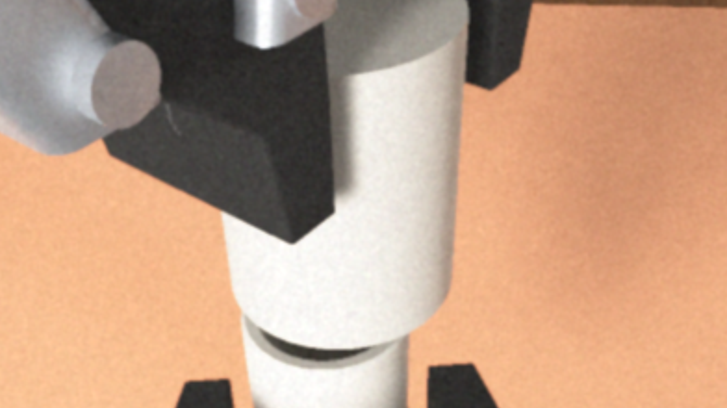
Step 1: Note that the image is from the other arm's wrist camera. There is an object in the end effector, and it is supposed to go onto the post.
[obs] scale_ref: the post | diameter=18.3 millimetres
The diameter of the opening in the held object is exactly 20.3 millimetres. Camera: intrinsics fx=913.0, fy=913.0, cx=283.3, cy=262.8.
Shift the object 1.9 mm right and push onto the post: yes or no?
No. That move goes the wrong way. Shift the object 1.9 mm left. Then push it straight on.
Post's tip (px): (324, 311)
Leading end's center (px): (341, 272)
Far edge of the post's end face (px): (322, 257)
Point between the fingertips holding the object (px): (322, 109)
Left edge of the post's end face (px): (241, 314)
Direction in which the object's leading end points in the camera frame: [0.07, 0.77, 0.64]
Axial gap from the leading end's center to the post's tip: 5.3 mm
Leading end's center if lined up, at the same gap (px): (322, 274)
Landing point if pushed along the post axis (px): (342, 309)
